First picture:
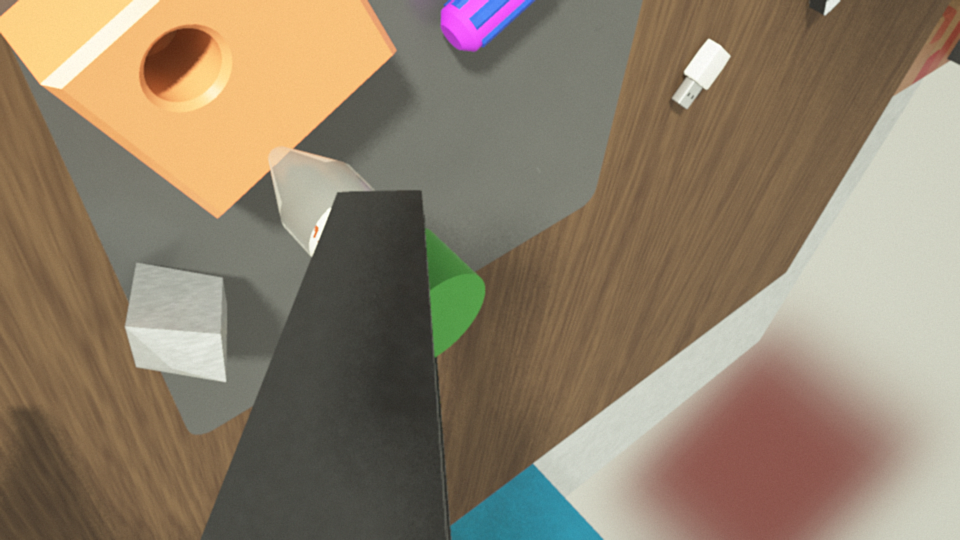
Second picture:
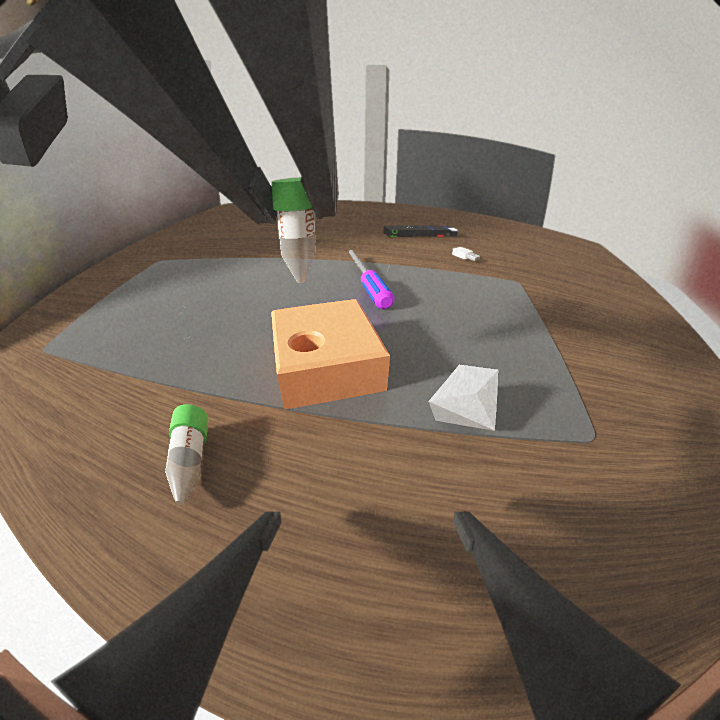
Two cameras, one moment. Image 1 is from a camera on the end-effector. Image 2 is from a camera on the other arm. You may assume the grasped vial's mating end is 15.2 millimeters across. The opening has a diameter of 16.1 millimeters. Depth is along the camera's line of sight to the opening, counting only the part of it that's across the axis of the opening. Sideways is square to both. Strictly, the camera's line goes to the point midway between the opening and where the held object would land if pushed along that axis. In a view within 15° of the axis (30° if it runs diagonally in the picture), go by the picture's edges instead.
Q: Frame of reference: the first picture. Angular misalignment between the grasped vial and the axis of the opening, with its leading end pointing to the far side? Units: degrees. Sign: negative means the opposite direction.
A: 0.0

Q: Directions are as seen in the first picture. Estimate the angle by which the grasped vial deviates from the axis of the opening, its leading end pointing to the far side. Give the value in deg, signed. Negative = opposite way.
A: 0.0

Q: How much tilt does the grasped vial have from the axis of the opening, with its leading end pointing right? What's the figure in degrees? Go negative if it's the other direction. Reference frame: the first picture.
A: 0.0

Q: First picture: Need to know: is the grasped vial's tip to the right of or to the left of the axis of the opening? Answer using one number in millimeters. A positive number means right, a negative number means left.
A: 1.1

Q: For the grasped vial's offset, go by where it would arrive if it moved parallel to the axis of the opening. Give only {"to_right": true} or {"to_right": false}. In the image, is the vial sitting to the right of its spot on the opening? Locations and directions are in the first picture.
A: {"to_right": true}

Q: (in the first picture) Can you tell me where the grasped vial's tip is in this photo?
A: (277, 155)

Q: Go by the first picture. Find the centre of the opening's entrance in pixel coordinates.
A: (187, 69)

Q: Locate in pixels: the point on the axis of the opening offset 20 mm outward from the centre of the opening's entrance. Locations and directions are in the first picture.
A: (238, 122)

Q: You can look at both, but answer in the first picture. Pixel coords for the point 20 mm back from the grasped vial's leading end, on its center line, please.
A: (341, 220)

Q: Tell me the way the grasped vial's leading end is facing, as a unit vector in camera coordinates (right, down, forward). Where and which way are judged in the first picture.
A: [-0.64, -0.61, 0.46]

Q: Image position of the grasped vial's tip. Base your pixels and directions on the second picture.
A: (300, 281)

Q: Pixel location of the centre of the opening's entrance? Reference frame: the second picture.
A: (306, 340)

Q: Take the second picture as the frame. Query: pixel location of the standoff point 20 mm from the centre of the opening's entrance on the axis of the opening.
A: (302, 305)

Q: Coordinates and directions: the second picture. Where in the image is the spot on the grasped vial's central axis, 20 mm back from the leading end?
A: (297, 239)

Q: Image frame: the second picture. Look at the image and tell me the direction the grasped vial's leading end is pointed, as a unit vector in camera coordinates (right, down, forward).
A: [-0.01, 0.78, 0.62]

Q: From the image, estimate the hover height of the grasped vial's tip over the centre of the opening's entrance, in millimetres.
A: 32.2

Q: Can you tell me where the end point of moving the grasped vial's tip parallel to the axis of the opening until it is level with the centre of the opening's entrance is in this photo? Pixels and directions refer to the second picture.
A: (306, 339)

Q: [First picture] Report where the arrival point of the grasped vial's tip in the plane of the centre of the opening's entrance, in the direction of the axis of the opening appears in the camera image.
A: (192, 67)
